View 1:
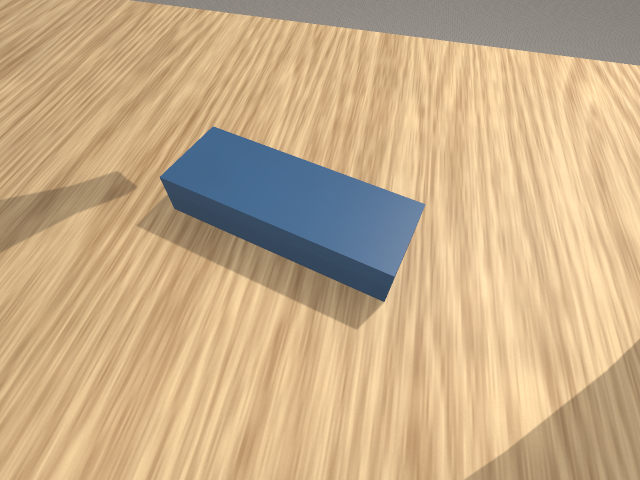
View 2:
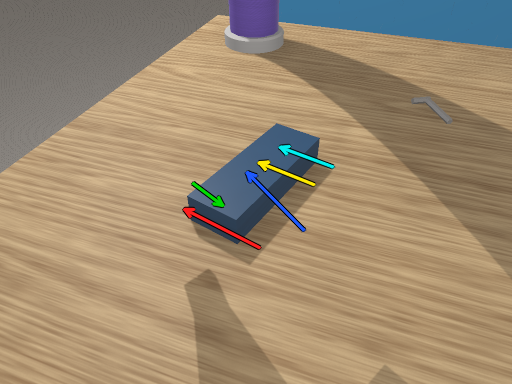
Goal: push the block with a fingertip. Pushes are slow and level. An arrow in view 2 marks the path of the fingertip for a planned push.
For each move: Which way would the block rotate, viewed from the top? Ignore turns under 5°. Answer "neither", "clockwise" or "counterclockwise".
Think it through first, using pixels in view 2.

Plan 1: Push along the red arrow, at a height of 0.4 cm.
Center of mass: (259, 176)
Path: (259, 247) to (184, 209)
Looking along the push, its line passes 6.1 cm left of the center of mass.
Pushing on the left turns it clockwise.
Answer: clockwise
